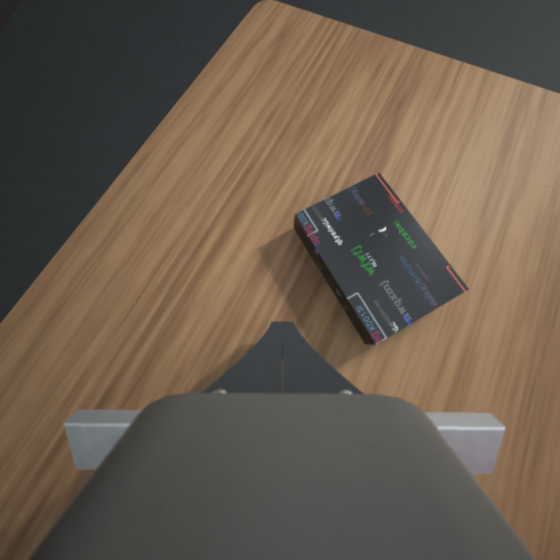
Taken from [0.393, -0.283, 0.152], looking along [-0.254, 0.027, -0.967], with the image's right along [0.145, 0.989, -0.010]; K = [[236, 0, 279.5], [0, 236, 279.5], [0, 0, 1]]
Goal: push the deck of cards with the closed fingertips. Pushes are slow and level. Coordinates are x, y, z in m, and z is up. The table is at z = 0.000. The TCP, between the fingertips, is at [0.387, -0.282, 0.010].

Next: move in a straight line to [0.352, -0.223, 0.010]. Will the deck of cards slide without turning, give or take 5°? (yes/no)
yes

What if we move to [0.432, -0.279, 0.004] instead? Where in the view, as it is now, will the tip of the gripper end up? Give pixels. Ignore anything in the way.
[298, 412]

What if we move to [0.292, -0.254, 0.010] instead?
[302, 186]
